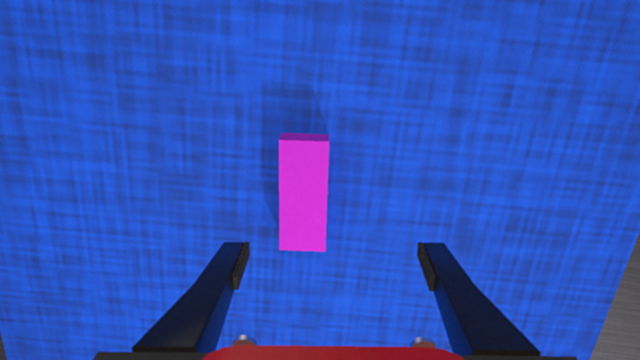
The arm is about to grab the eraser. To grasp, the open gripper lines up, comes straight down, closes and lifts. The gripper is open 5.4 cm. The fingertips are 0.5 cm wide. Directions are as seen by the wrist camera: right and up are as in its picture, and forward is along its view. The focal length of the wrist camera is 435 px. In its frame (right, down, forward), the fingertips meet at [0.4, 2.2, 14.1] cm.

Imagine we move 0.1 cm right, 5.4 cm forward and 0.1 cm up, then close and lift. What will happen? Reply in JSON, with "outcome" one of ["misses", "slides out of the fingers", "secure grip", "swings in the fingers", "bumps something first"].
{"outcome": "misses"}

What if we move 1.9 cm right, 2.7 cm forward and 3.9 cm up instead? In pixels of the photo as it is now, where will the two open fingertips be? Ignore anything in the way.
[309, 135] and [450, 134]

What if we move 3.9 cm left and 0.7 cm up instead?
[130, 226] and [296, 227]

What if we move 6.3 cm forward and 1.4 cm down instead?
[271, 257] and [386, 257]

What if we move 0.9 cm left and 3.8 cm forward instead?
[242, 233] and [374, 233]
